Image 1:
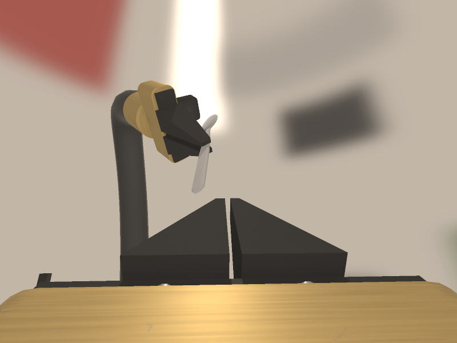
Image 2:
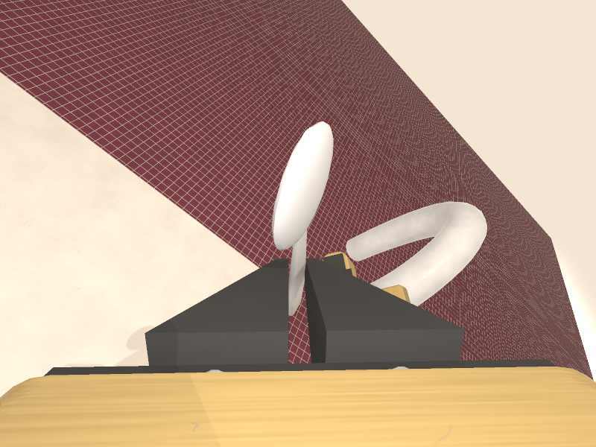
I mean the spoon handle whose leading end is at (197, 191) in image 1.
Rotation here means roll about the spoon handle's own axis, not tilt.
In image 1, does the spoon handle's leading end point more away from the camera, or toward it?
Toward
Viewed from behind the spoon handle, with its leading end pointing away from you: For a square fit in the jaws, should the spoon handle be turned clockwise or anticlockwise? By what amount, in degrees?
Anticlockwise, 31.1 degrees
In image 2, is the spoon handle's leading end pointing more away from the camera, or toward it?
Away
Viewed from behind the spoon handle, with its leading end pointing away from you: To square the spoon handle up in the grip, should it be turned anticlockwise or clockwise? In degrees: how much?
Anticlockwise, 31.1 degrees
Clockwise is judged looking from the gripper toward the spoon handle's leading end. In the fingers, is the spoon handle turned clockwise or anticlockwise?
Clockwise
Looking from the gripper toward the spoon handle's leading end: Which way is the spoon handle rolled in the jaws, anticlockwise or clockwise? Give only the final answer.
Clockwise
